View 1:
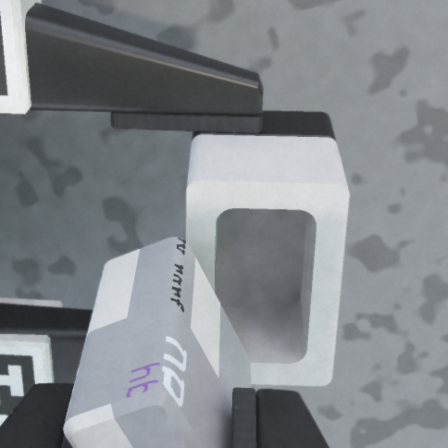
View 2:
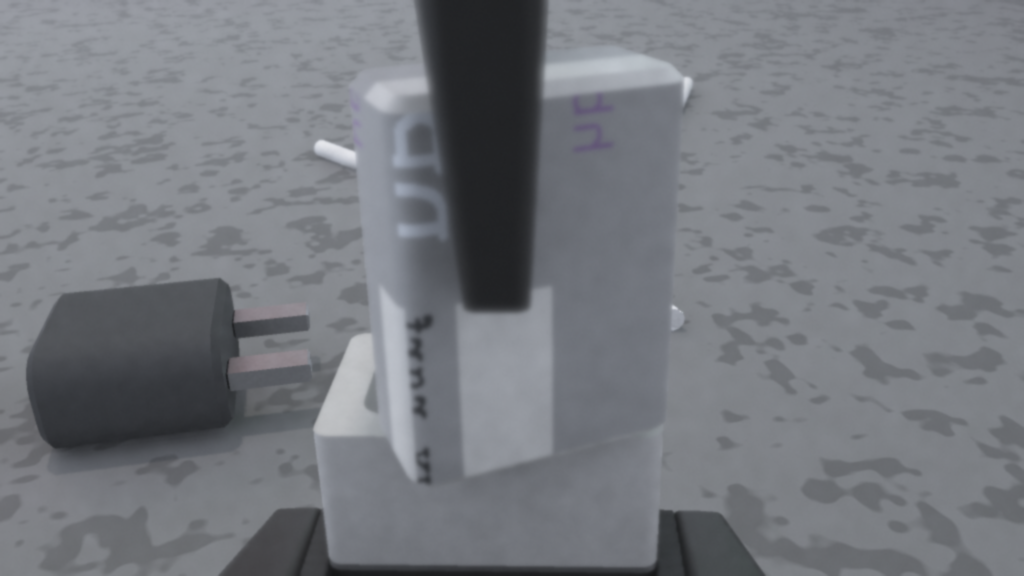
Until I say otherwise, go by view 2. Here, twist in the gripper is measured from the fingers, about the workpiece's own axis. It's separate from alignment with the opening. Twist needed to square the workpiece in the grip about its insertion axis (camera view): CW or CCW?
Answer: CW
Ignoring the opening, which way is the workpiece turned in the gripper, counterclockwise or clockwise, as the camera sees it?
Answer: It's turned counterclockwise in the gripper.
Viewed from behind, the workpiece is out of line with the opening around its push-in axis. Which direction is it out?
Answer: Counterclockwise
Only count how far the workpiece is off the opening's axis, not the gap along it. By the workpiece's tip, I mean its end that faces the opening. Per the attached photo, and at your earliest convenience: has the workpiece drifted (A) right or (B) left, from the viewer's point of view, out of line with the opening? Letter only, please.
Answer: A
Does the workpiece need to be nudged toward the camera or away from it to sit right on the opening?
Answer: Away from it
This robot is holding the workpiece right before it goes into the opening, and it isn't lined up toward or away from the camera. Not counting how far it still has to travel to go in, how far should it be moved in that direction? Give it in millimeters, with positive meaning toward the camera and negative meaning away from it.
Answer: -10.9 mm
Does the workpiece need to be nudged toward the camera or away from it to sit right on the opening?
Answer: Away from it
